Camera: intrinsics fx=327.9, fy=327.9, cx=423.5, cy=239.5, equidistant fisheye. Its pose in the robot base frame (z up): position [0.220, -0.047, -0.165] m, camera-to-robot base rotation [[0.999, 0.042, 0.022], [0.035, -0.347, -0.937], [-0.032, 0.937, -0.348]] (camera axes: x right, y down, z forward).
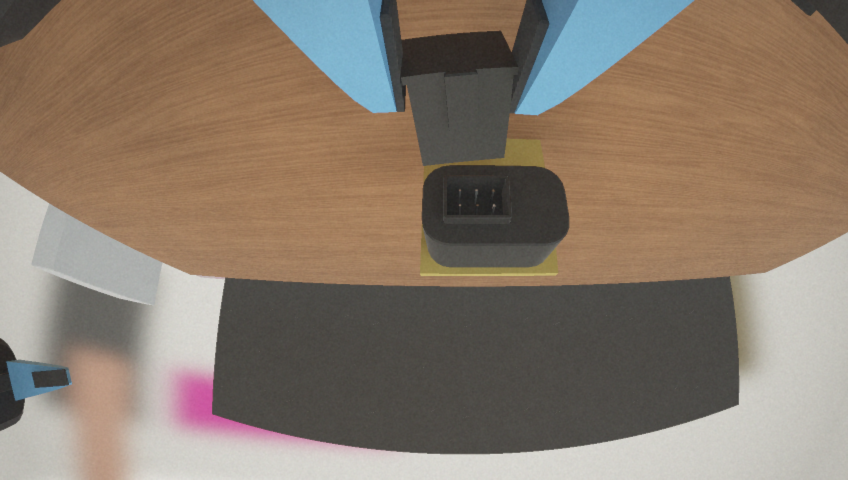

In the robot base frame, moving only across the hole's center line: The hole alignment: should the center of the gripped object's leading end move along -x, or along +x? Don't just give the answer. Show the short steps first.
Move right ≈ 6.3 mm, along [0.99, 0.12, 0.10]
Move to the far side ≈ 0.4 mm, along [0.10, 0.01, -1.00]
x: 6.3 × 0.99 + 0.4 × 0.1 = 6.3 mm
So: +x

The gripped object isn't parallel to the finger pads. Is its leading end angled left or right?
right

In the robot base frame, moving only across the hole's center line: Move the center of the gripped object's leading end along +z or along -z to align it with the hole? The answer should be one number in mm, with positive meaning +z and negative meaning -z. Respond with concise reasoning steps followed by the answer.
Move right ≈ 6.3 mm, along [0.99, 0.12, 0.10]
Move to the far side ≈ 0.4 mm, along [0.10, 0.01, -1.00]
z: 6.3 × 0.1 + 0.4 × -1.0 = 0.2 mm
So: +0.2

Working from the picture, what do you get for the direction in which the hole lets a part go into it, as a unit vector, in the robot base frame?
[0.12, -0.99, 0.00]

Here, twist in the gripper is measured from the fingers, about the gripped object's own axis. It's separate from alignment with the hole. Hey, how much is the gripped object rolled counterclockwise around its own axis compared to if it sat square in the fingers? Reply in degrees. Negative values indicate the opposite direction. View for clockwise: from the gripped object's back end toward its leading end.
+4

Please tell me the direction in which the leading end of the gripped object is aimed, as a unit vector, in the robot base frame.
[0.15, -0.98, 0.08]

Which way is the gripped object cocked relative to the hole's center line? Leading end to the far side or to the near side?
near side

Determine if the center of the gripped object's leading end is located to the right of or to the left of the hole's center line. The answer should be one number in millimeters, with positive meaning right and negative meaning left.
-6.3

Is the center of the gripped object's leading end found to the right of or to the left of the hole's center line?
left

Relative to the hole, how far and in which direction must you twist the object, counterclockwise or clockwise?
Twist it 6° clockwise.

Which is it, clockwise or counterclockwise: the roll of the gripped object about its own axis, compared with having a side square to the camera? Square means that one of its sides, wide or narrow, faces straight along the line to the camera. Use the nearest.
counterclockwise

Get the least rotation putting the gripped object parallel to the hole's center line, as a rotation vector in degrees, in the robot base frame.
[4, 1, -2]

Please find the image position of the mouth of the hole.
[477, 195]

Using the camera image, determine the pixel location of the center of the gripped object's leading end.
[460, 141]

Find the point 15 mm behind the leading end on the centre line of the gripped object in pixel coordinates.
[458, 99]

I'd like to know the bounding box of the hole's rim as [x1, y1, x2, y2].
[446, 177, 508, 215]

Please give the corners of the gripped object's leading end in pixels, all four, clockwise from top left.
[420, 127], [493, 119], [504, 158], [423, 166]

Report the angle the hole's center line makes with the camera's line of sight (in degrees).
28

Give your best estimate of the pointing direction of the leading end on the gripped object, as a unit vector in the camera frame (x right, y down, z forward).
[0.12, 0.42, 0.90]

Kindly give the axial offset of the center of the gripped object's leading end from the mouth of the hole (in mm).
30.6

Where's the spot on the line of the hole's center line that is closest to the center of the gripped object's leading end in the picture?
[483, 142]

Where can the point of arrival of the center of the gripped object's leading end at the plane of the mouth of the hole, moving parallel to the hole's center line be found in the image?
[459, 195]
